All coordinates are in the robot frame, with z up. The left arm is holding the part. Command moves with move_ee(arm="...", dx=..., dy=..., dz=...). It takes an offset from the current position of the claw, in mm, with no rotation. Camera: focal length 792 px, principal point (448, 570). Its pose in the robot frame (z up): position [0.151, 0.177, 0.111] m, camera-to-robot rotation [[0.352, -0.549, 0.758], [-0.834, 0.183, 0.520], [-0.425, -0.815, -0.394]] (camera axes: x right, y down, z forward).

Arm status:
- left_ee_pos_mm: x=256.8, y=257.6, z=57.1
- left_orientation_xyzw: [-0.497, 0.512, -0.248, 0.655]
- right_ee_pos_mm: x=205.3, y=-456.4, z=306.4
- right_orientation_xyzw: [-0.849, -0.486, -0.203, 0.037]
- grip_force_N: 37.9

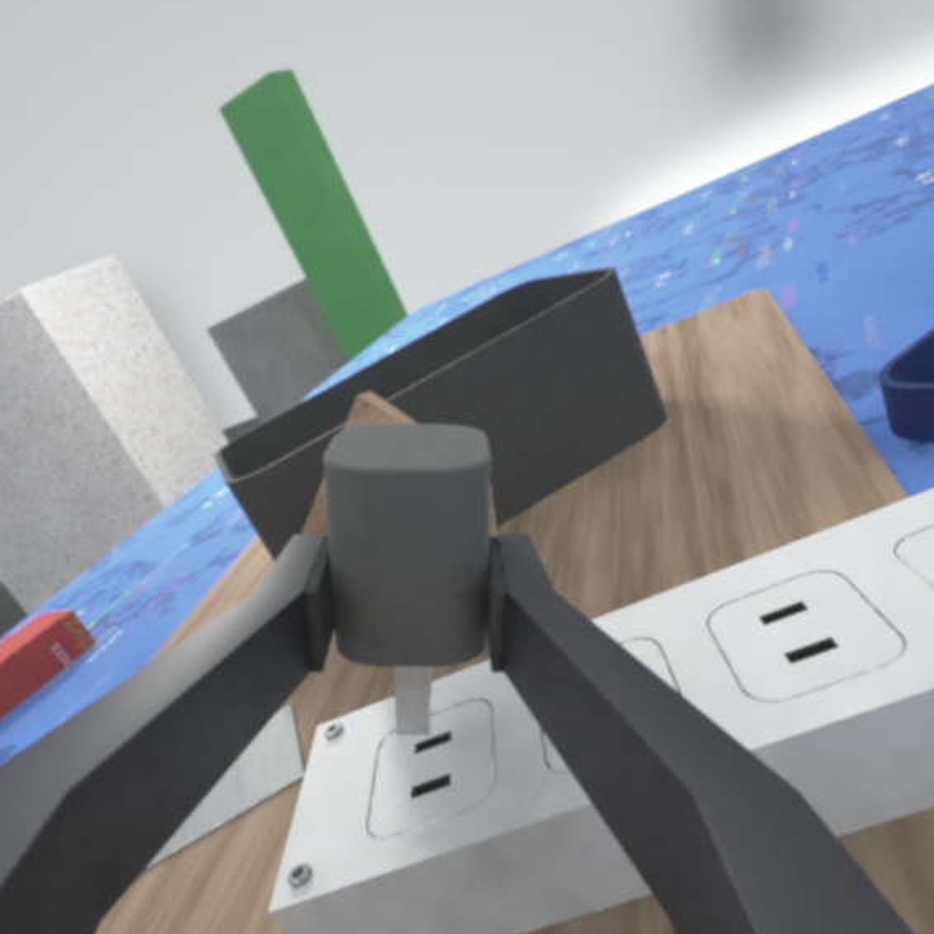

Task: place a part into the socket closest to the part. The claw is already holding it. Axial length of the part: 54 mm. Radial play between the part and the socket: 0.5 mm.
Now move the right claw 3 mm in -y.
move_ee(arm="right", dx=0.0, dy=-3.0, dz=0.0)
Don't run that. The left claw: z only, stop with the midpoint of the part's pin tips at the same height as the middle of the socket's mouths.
move_ee(arm="left", dx=0.0, dy=0.0, dz=-7.9)
